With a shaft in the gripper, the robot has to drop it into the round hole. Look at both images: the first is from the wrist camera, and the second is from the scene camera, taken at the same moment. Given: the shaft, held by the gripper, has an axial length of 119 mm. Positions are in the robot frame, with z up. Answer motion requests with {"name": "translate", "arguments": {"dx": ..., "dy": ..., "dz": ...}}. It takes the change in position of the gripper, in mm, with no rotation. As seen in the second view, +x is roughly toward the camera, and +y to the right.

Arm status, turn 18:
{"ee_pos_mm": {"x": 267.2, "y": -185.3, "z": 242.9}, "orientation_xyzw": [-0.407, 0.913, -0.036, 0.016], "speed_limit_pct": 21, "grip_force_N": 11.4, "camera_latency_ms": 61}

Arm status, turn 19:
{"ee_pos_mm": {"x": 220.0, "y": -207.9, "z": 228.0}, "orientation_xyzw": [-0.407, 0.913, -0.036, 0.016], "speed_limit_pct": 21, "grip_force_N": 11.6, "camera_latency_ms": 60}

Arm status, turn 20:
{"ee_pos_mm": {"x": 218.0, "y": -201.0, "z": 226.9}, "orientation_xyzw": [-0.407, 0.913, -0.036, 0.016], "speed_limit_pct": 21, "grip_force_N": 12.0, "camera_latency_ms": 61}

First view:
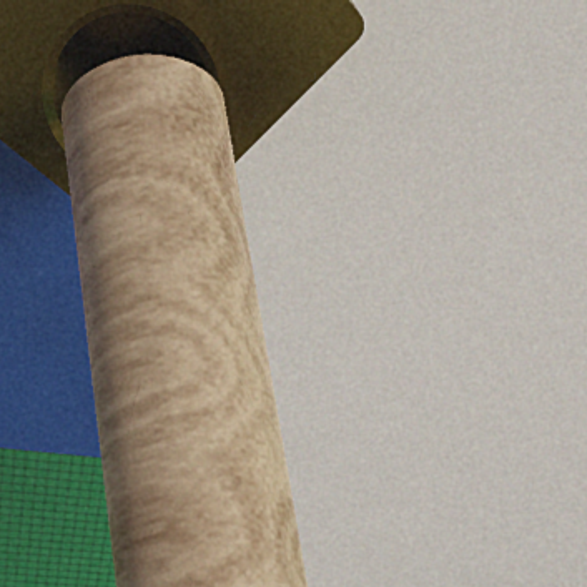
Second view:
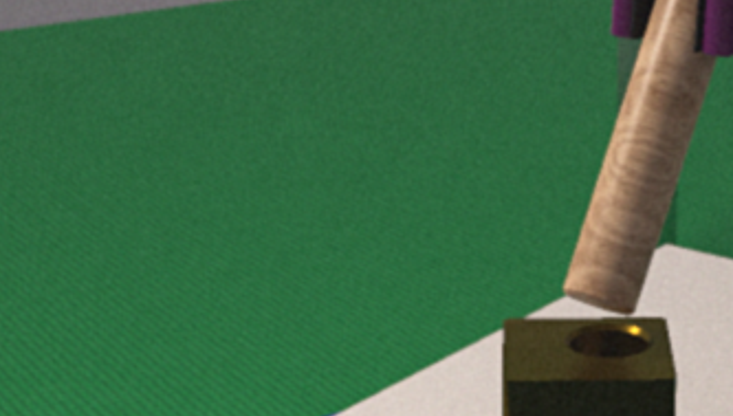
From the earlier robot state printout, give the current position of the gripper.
{"x": 218.0, "y": -201.0, "z": 226.9}
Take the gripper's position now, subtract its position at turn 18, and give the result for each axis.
{"x": -49.2, "y": -15.7, "z": -16.0}
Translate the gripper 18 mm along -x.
{"name": "translate", "arguments": {"dx": -18.0, "dy": 0.0, "dz": 0.0}}
